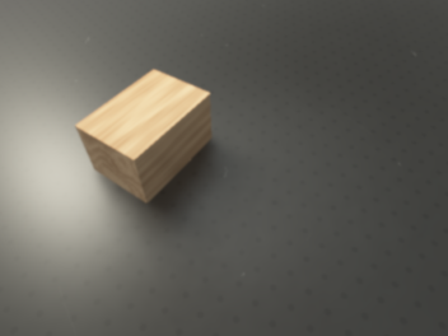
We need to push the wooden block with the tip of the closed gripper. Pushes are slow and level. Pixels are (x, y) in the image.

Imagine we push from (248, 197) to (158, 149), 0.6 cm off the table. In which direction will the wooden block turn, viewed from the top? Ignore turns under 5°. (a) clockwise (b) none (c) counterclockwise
b

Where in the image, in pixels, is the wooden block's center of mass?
(150, 132)

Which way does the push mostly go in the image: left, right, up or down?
left
